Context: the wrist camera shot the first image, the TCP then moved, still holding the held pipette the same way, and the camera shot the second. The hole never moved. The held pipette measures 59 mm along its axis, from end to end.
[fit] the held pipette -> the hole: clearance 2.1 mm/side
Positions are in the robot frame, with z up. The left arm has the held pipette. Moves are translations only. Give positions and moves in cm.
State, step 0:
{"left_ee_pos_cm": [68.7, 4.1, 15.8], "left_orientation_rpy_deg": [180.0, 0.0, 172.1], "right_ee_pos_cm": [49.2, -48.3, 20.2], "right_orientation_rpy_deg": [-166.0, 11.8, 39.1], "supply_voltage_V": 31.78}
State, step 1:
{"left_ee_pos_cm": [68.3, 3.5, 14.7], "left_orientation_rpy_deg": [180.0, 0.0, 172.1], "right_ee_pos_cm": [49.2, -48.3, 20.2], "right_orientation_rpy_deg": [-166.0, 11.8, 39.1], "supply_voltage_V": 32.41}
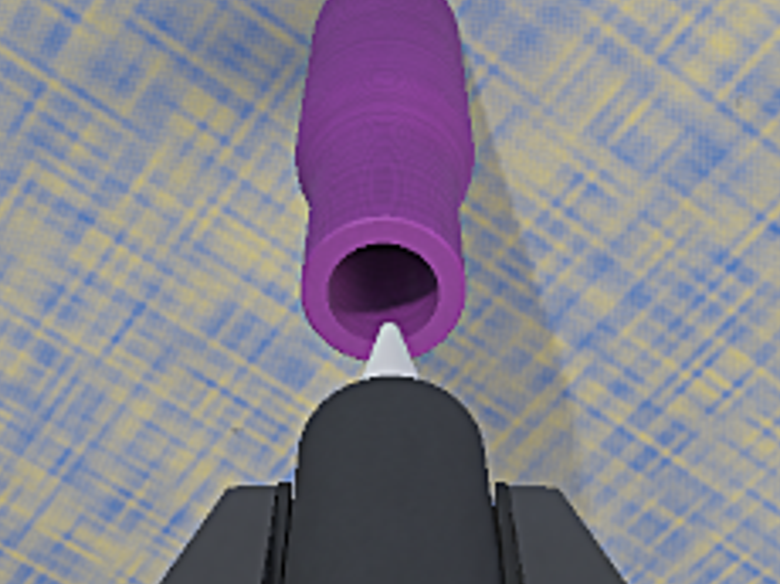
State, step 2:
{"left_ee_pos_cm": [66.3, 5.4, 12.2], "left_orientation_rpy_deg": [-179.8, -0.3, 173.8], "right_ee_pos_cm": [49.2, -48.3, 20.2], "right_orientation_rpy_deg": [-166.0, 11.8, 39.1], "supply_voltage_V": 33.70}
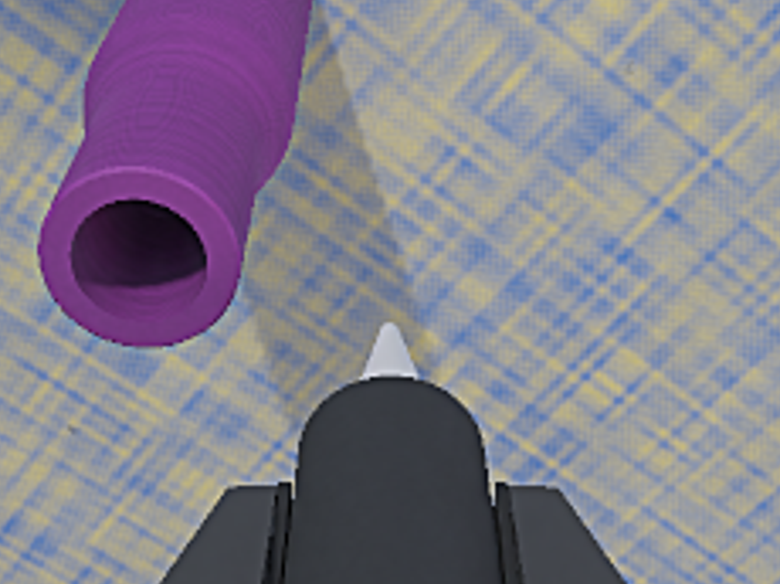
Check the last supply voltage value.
33.70 V

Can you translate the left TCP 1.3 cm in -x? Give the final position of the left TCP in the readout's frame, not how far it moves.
[65.0, 5.4, 12.2]

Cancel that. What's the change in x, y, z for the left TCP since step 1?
[-2.0, 1.9, -2.5]
